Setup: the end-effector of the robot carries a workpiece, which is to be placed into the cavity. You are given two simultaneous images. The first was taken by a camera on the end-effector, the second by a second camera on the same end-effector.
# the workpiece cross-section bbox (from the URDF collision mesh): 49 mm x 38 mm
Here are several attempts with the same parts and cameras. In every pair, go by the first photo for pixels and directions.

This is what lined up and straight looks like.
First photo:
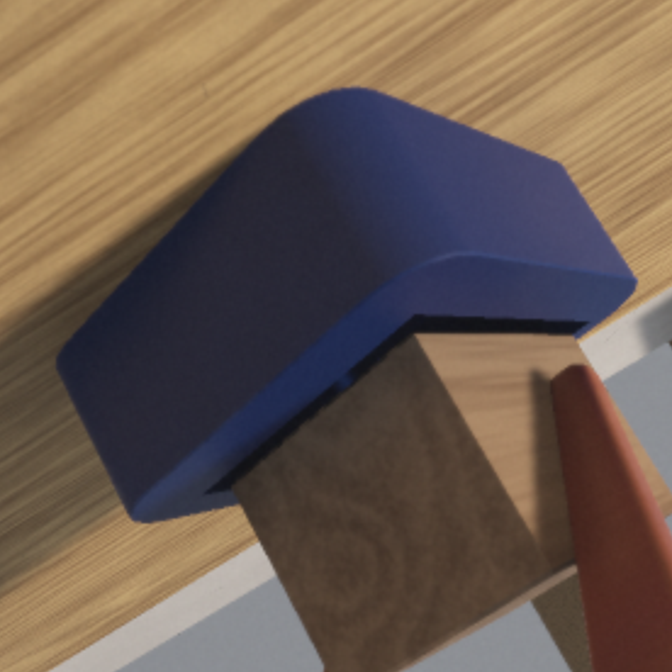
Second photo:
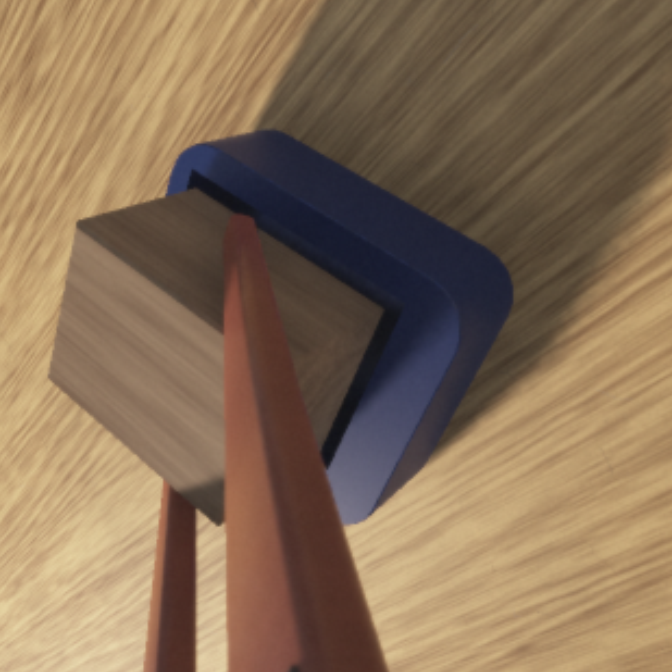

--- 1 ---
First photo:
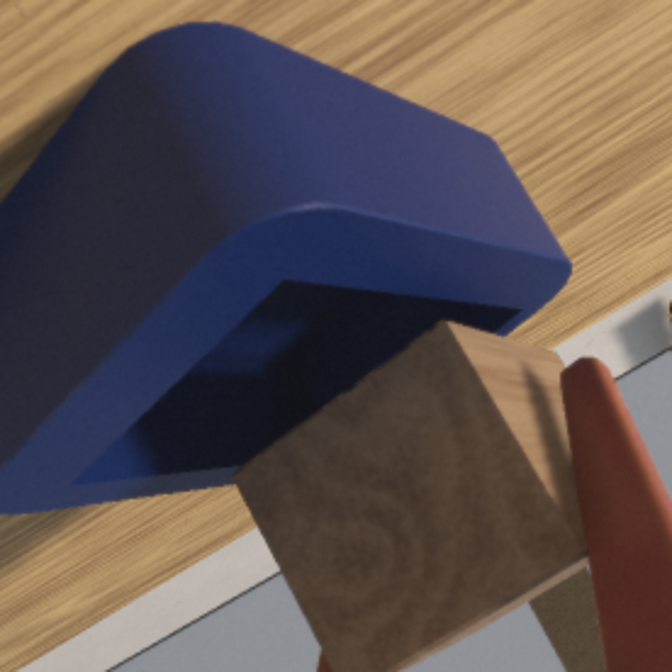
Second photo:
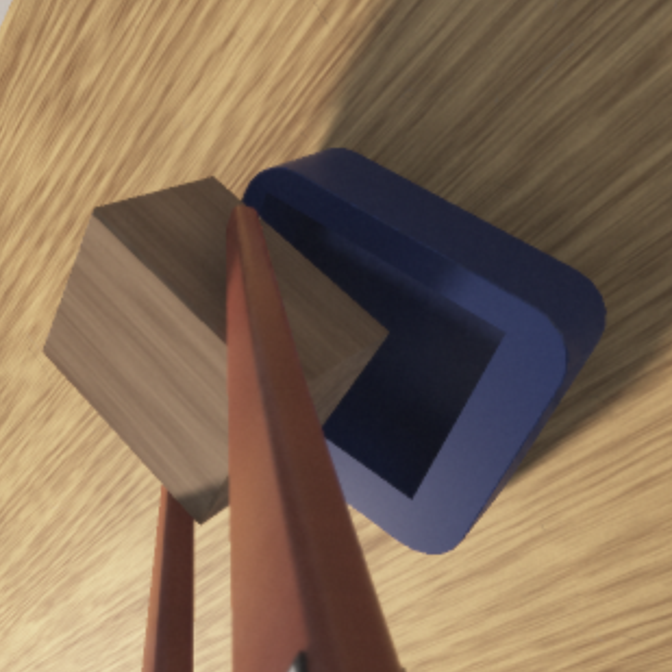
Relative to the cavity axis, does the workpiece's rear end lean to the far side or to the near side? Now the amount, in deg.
far side, 2 deg
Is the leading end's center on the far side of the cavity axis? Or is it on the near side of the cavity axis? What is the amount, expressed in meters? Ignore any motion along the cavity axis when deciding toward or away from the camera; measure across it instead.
far side, 0.014 m
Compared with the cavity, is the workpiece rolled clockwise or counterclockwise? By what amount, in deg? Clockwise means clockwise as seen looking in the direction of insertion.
clockwise, 10 deg
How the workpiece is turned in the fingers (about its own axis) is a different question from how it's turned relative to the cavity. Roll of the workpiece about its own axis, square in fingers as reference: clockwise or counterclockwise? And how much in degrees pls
clockwise, 10 deg
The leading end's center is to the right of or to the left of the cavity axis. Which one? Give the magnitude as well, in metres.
right, 0.011 m
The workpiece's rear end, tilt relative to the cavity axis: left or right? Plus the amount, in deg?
right, 1 deg
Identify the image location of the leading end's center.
[411, 403]
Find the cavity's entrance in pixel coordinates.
[319, 388]
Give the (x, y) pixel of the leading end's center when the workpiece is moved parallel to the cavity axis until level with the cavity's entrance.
[398, 380]

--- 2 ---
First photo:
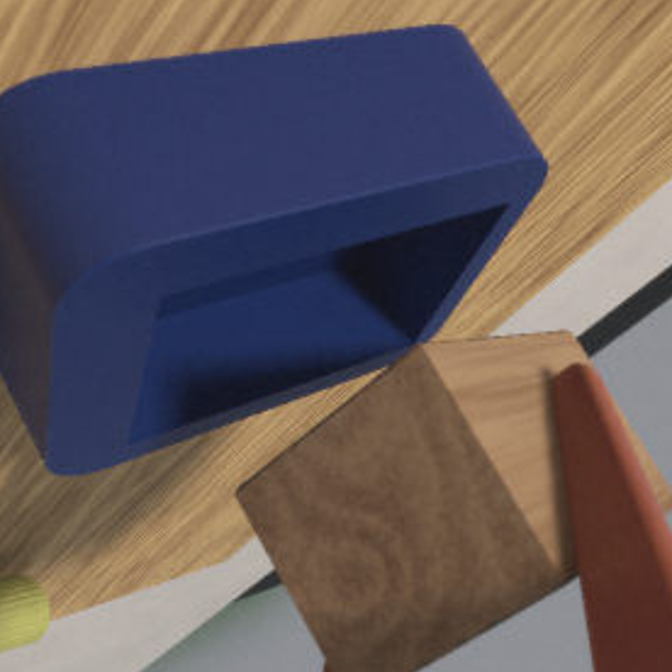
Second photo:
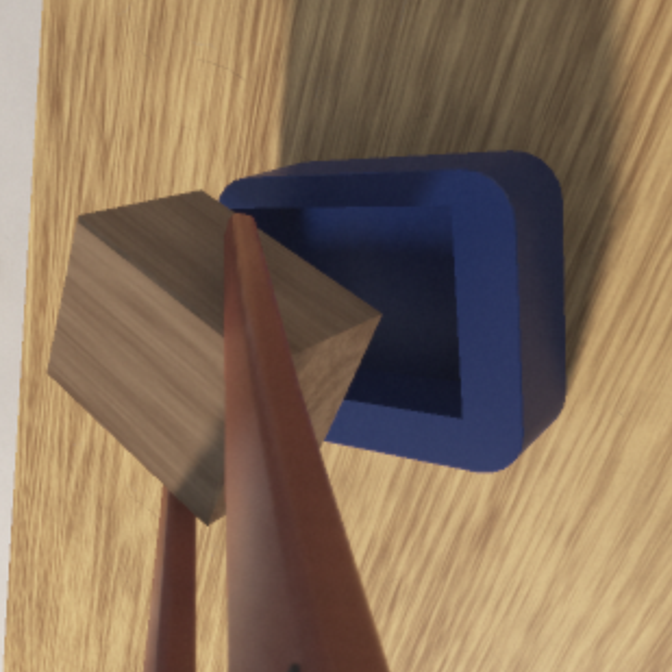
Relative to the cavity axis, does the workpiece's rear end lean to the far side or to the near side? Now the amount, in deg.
far side, 2 deg
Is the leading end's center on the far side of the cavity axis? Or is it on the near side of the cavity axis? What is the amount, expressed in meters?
far side, 0.005 m
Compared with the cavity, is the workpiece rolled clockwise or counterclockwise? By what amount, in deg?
clockwise, 29 deg
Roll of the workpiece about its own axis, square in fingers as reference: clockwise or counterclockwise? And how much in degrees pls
0 deg
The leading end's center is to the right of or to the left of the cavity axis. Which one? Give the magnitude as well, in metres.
right, 0.008 m
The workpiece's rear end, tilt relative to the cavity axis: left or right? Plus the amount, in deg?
right, 1 deg
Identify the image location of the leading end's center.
[415, 401]
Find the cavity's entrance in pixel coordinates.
[315, 326]
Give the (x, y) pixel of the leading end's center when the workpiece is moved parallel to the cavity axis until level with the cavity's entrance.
[363, 312]

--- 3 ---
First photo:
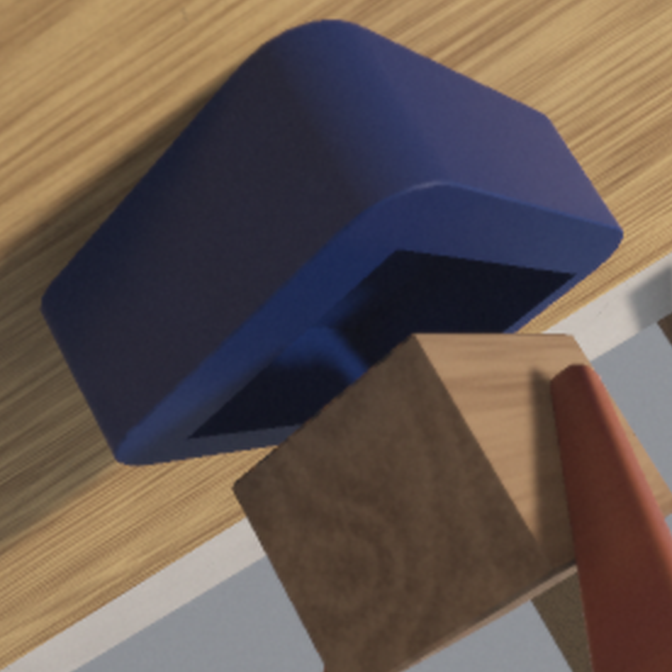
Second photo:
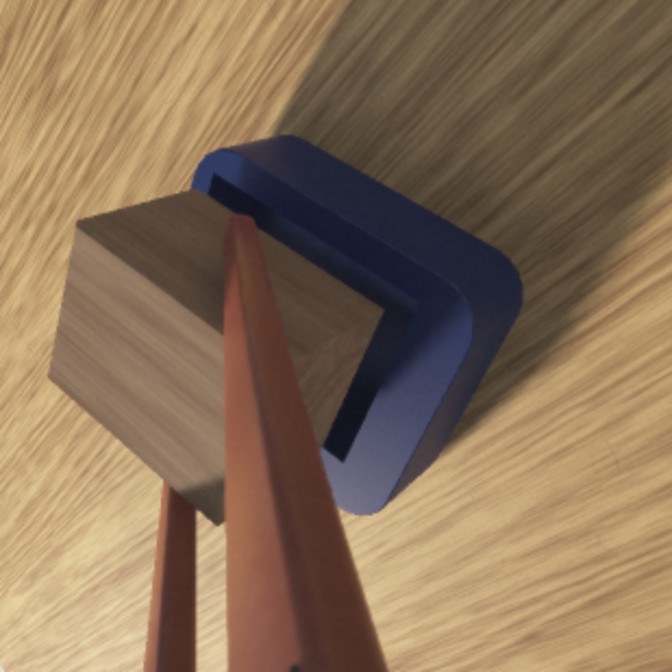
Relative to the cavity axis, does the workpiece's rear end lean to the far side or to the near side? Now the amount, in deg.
0 deg
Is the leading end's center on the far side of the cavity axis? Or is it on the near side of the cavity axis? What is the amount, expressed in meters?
far side, 0.001 m
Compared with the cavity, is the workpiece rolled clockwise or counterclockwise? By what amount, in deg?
0 deg
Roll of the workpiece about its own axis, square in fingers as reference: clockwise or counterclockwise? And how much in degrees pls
0 deg
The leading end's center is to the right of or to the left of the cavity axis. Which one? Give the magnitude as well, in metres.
left, 0.002 m
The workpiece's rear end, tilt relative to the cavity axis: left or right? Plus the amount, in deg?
0 deg
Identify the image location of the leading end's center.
[415, 401]
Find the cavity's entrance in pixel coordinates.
[400, 348]
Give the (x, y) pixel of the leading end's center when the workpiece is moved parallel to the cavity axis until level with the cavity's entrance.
[389, 357]

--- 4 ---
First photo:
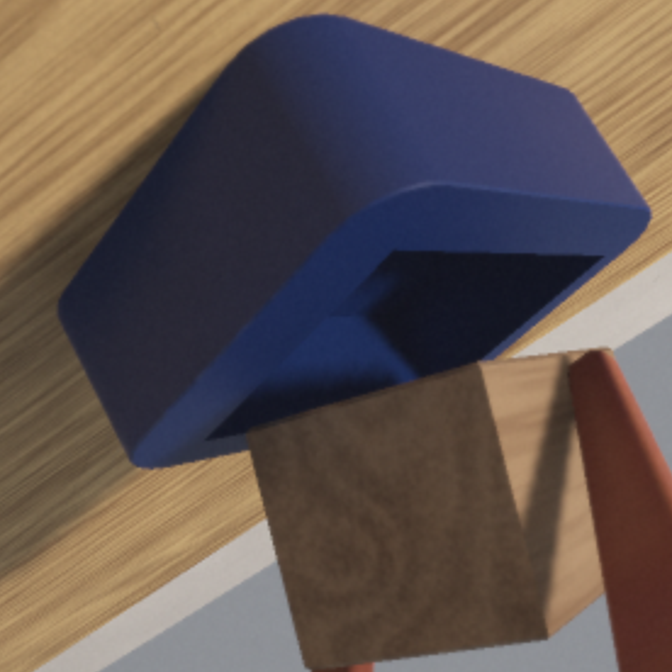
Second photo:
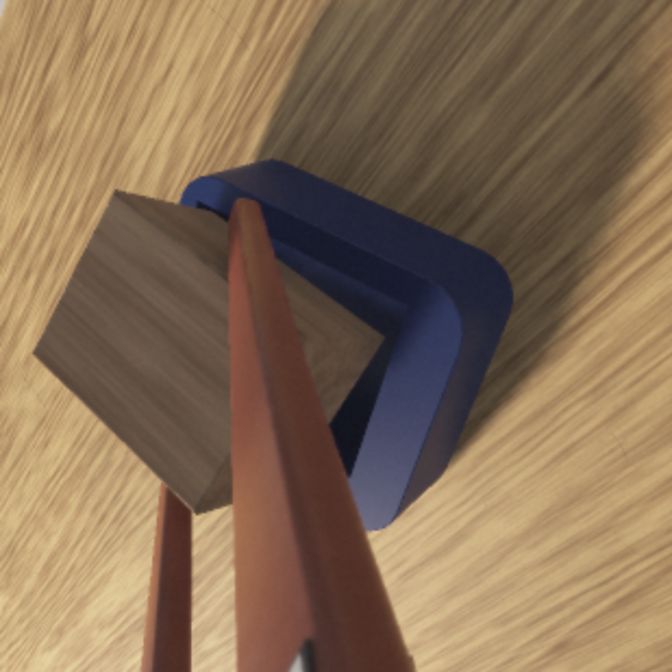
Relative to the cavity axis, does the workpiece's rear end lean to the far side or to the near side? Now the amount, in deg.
far side, 12 deg
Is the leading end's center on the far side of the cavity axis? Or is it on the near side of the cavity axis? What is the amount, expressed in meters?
far side, 0.001 m
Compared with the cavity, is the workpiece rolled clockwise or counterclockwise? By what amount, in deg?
clockwise, 8 deg
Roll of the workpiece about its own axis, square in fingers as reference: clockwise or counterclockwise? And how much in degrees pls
clockwise, 1 deg
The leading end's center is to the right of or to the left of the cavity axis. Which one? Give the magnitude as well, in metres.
0.000 m
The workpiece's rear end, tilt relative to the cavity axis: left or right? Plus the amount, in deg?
left, 16 deg
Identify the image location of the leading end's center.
[444, 383]
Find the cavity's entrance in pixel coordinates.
[419, 341]
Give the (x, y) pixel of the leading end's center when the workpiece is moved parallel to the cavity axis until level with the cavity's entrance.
[420, 342]

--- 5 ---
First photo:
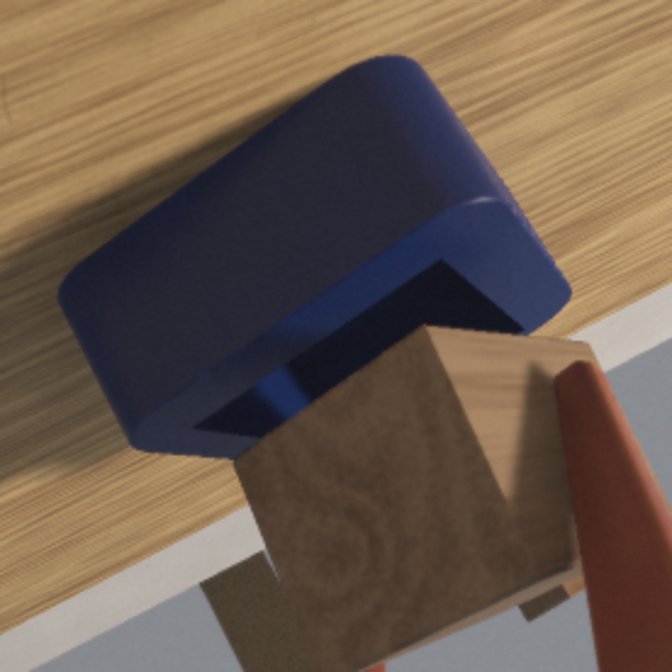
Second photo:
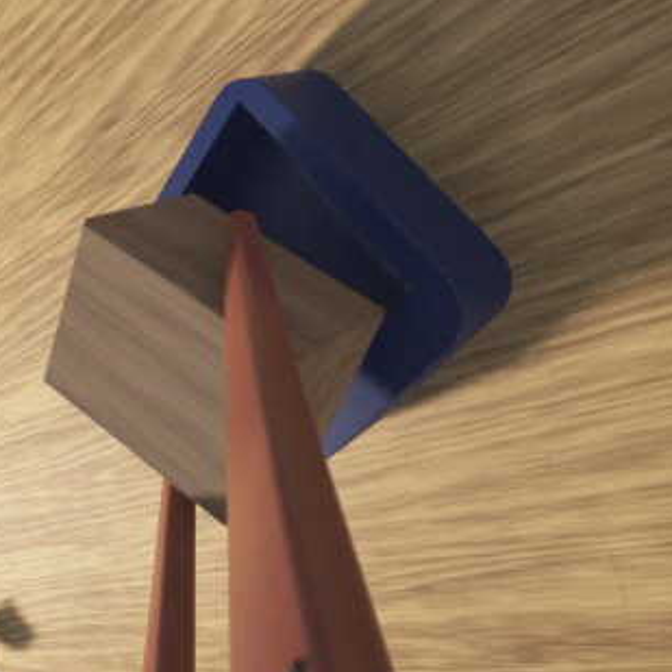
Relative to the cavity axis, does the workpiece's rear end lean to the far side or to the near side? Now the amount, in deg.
0 deg
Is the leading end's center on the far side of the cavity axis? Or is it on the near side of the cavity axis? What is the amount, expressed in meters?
near side, 0.011 m
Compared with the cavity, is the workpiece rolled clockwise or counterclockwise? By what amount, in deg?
counterclockwise, 17 deg
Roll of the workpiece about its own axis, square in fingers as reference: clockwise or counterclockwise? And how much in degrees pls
0 deg
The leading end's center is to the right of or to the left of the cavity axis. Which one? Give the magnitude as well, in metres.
right, 0.004 m
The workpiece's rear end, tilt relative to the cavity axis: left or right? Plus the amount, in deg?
left, 5 deg
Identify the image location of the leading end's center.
[423, 393]
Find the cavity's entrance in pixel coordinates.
[382, 371]
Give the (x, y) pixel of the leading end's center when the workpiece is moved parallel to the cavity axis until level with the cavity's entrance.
[393, 342]
